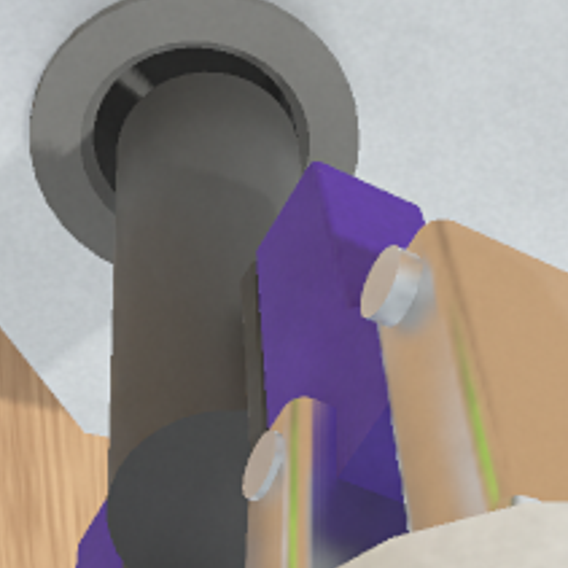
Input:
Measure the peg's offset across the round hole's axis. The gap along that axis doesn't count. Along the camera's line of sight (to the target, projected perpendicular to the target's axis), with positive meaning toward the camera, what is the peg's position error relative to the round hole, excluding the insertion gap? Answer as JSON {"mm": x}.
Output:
{"mm": -0.8}
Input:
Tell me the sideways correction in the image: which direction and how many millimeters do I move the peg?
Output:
Left, 1.2 mm
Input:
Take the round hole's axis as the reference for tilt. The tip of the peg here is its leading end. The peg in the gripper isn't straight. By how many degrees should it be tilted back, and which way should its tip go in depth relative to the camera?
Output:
4°, tip toward the camera
